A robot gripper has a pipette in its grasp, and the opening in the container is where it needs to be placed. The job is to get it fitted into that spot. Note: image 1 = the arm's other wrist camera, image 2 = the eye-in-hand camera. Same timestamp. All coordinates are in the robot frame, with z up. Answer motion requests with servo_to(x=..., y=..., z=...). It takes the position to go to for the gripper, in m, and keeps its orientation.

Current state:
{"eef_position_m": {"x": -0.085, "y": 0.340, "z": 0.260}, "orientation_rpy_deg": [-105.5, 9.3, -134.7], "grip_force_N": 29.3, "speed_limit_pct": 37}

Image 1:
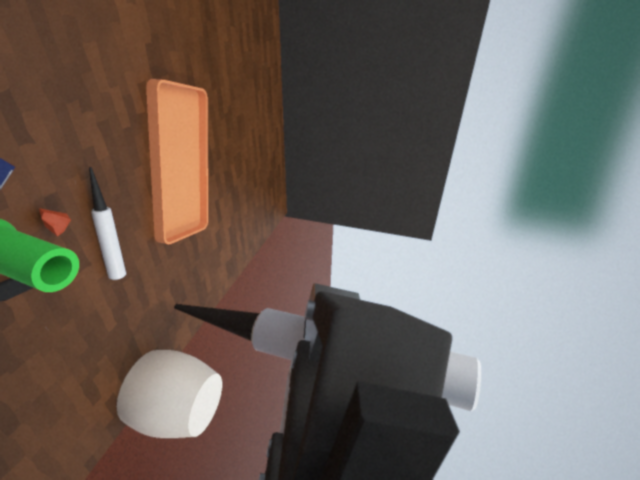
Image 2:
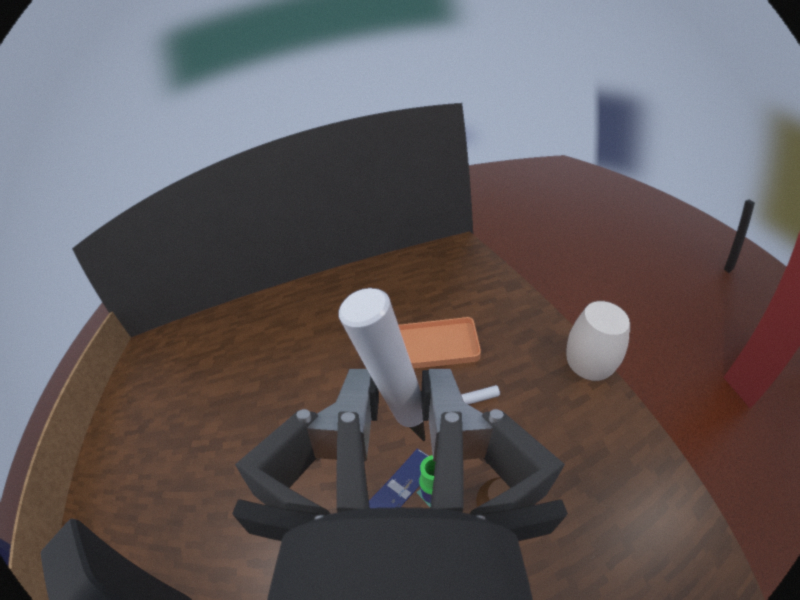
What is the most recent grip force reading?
29.3 N
